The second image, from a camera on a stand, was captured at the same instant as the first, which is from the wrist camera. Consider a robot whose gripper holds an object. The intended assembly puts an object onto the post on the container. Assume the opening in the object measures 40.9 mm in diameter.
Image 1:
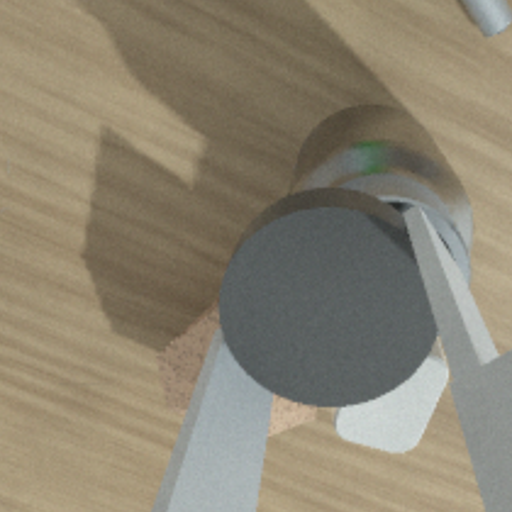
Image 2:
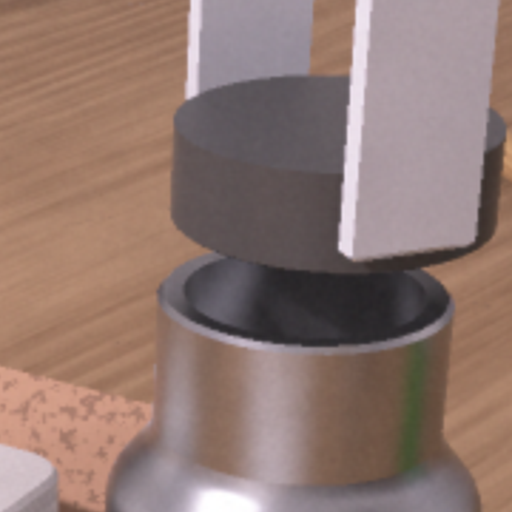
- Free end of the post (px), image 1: (385, 281)
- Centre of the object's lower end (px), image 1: (330, 286)
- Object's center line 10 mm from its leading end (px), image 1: (330, 306)
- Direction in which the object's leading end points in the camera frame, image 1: [0.00, -0.43, 0.90]
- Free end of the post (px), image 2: (304, 292)
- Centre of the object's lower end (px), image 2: (331, 217)
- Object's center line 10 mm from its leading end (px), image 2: (336, 147)
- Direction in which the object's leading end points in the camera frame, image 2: [0.04, 0.90, 0.43]
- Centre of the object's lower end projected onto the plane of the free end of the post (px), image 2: (328, 261)
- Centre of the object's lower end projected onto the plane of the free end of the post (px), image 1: (330, 274)

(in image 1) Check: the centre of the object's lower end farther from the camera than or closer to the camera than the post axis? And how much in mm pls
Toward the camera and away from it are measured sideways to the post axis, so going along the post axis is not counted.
Closer, 3 mm
